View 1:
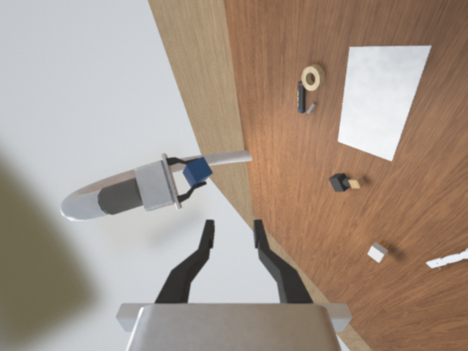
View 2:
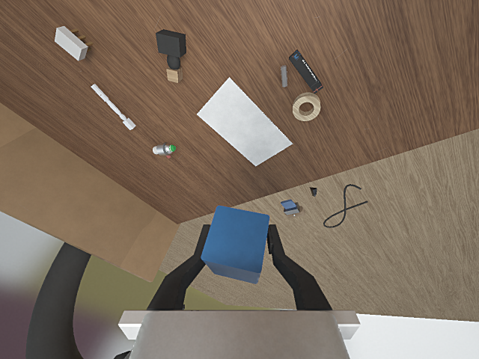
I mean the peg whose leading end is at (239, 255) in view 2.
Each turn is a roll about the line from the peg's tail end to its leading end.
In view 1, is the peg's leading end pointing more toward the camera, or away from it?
toward
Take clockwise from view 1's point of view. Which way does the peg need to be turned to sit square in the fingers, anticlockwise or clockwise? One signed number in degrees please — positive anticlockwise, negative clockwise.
-12.7
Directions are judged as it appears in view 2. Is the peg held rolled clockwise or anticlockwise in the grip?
clockwise
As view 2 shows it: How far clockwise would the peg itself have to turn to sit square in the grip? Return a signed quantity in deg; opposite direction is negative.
-12.7
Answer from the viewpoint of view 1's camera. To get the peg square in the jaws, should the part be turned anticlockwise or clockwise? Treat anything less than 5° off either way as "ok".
clockwise
